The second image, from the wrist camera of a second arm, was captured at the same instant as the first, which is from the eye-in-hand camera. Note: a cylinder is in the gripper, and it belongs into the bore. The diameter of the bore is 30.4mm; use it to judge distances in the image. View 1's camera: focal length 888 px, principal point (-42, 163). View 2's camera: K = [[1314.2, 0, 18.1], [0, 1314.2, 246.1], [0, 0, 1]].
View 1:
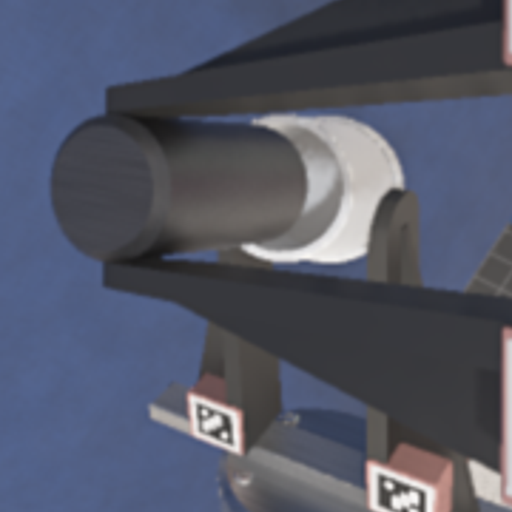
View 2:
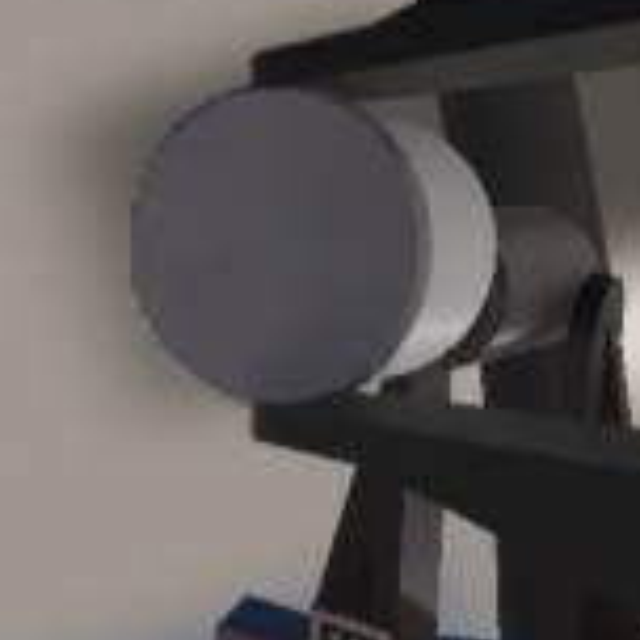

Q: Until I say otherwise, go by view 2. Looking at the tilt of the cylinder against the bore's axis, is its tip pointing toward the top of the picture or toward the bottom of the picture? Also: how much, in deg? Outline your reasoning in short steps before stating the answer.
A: Tip at (418, 290)
50 mm back along its center line: (523, 276)
If it were straight, that would be at (513, 282)
The difference has a component of 6.4 px toward the top of the picture
At about 5.64 px/mm, that's 6.4 / 5.64 = 1.1 mm
Its rear end leans asin(1.1 / 50) = 1° that way, so its tip points toward the bottom of the picture
Answer: down, 1 deg
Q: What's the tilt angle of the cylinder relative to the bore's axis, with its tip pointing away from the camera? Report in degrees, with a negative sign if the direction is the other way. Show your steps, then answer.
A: Tip at (418, 290)
50 mm back along its center line: (523, 276)
If it were straight, that would be at (513, 282)
The difference has a component of 10.5 px nearer to the camera
At about 5.81 px/mm, that's 10.5 / 5.81 = 1.8 mm
Its rear end leans asin(1.8 / 50) = 2° that way, so its tip points further from the camera
Answer: 2
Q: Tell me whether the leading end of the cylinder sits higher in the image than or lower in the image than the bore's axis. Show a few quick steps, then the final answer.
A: Tip at (418, 290), bore at (362, 246)
Gap along the axis ≈ 26.1 mm
Pushed straight in, it lands at (350, 295)
Its miss has a component of 48.6 px toward the bottom of the picture
Scale that way ≈ 7.65 px/mm
Offset = 48.6 / 7.65 = 6.4 mm
Answer: lower
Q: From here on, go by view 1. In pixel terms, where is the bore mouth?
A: (277, 187)
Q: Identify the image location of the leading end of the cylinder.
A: (253, 183)
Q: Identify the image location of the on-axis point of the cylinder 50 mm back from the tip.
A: (110, 188)
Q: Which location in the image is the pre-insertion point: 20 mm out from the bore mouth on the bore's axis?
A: (237, 186)
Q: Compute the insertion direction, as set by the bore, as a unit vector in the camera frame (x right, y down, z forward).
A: [0.70, 0.03, 0.72]
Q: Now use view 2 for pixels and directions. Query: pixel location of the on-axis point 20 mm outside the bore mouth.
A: (414, 246)
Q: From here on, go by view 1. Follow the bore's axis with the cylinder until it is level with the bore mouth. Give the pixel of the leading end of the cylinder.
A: (305, 185)
